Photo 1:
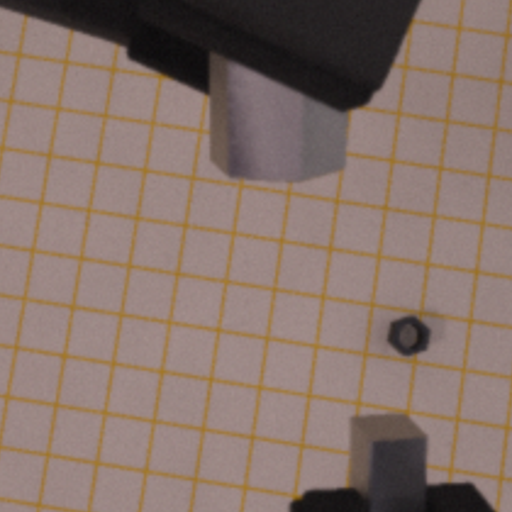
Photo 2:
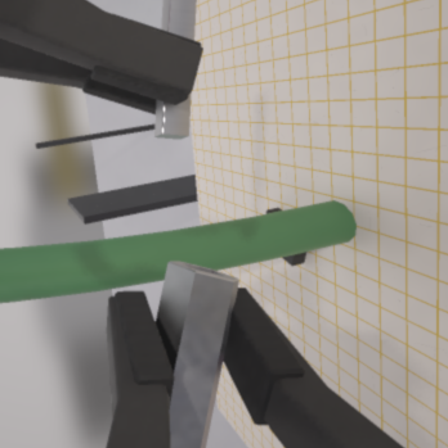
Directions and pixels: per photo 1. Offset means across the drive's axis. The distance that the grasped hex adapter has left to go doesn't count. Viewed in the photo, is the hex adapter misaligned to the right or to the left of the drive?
Left
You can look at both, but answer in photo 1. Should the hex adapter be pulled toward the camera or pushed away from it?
pulled
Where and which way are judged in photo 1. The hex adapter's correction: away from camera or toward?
Toward the camera.
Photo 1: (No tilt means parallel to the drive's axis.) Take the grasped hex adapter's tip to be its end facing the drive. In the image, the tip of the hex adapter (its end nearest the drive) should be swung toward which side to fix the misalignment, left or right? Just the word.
right
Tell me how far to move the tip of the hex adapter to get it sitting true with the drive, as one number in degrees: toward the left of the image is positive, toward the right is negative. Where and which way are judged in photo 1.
-2°
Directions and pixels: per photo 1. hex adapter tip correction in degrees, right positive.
2
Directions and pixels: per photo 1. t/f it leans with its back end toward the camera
true
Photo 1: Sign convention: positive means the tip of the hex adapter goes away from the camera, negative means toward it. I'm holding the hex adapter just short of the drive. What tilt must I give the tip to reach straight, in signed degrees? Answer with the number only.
-9
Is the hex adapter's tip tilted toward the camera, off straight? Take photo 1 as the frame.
No.
